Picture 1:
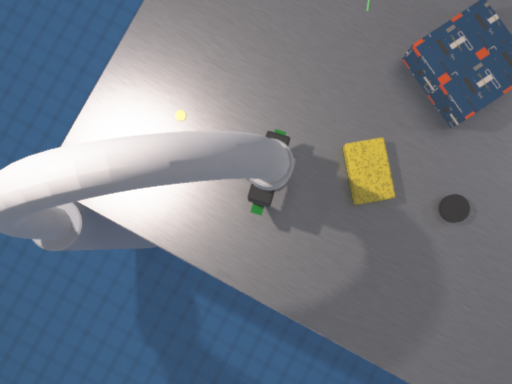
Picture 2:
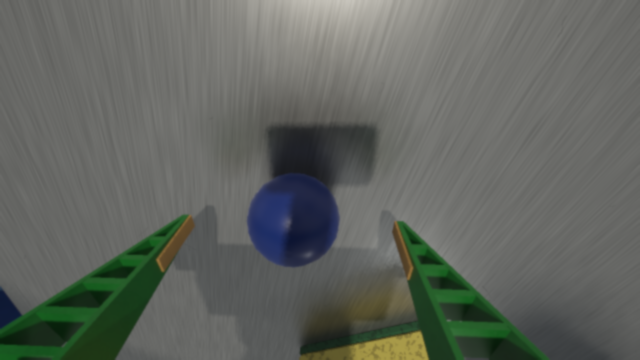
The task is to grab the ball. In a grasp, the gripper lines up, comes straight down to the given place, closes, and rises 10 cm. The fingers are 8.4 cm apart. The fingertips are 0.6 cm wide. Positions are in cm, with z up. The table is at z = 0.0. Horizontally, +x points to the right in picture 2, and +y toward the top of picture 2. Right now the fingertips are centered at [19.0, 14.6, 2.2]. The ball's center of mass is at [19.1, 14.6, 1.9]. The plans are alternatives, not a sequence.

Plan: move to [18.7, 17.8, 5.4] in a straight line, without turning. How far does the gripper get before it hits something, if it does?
All the way

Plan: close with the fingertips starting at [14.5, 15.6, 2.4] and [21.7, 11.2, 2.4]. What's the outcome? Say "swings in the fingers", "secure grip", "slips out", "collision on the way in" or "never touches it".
slips out

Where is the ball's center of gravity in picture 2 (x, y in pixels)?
[294, 218]

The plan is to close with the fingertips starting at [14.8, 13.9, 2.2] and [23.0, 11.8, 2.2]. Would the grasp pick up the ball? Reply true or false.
false

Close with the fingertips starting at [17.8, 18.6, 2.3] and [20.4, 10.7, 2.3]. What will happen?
It's held firmly, and lifts cleanly.

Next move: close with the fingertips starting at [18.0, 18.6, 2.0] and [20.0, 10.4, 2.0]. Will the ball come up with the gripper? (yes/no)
yes

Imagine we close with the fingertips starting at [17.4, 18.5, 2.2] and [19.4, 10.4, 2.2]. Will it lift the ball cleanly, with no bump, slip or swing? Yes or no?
Yes

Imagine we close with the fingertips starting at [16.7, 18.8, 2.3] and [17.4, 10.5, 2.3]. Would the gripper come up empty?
Yes

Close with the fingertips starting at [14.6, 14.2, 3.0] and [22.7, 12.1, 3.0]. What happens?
It slips out as the fingers close.

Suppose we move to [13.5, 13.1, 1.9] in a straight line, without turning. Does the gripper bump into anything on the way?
Yes.
